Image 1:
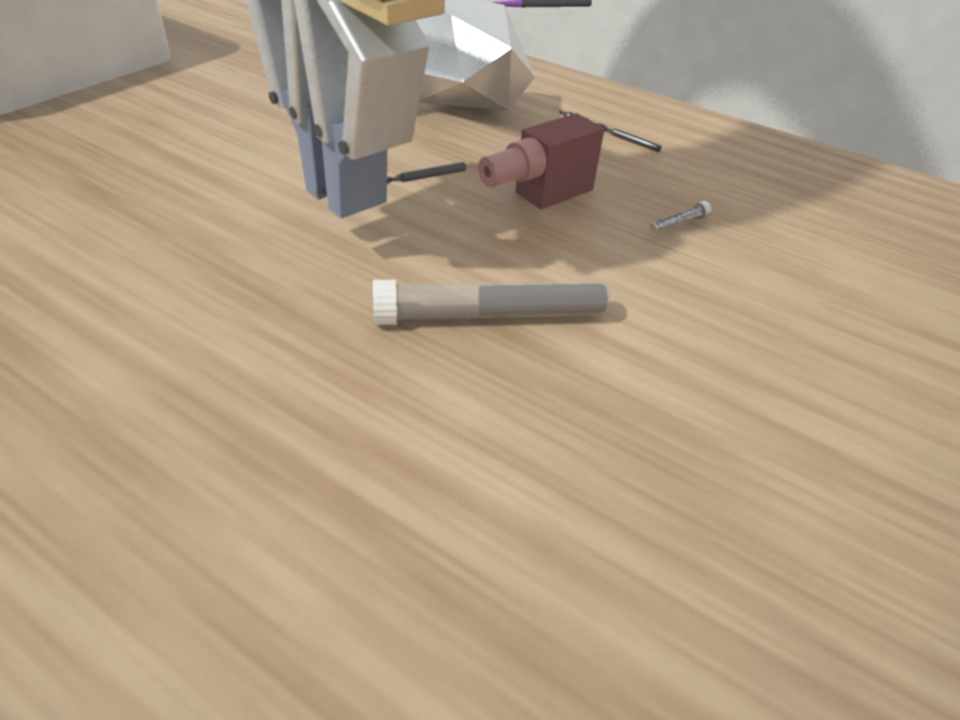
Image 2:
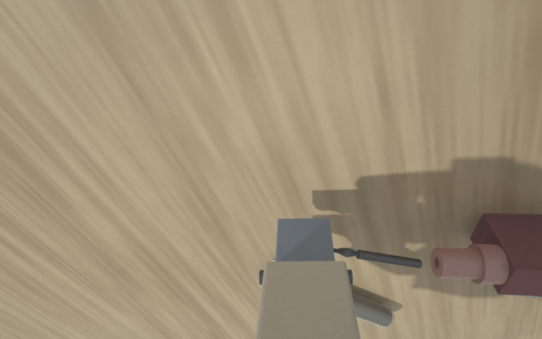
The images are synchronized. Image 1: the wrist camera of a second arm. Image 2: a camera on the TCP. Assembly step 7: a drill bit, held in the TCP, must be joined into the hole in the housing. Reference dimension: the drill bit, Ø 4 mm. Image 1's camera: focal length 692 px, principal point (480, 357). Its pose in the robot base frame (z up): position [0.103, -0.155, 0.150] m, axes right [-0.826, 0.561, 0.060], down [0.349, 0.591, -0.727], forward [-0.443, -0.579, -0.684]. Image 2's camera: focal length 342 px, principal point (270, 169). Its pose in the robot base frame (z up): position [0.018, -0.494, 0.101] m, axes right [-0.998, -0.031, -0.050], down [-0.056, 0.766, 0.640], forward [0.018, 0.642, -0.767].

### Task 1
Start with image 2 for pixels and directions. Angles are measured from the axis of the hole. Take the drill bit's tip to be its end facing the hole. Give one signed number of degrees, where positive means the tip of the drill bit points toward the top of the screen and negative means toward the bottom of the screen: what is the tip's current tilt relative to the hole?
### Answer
-7
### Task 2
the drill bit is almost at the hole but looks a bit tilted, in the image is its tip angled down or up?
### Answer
its tip is angled down.
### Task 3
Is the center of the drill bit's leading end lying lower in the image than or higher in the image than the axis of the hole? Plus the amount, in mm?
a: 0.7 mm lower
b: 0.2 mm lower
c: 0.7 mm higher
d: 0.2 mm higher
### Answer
a
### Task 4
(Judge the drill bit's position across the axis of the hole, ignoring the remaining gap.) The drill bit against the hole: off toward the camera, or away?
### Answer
toward the camera
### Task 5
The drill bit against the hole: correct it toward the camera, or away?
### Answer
away
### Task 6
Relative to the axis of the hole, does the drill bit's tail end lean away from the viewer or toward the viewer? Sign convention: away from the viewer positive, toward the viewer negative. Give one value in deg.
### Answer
-10
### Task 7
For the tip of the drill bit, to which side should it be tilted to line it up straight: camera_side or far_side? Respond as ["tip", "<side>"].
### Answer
["tip", "camera_side"]
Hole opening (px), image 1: (486, 172)
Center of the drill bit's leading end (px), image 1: (465, 166)
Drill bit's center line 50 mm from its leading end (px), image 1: (348, 187)
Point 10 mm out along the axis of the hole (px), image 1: (467, 178)
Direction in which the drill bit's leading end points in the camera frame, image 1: [0.90, -0.26, 0.35]
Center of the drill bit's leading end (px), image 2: (420, 264)
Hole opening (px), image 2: (436, 262)
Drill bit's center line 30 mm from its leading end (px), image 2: (352, 253)
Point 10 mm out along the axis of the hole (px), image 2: (413, 262)
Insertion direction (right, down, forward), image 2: [1.00, 0.01, -0.06]
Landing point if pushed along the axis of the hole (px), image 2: (441, 264)
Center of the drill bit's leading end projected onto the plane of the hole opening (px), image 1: (481, 160)
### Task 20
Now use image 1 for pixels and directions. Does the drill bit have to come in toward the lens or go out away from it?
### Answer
in
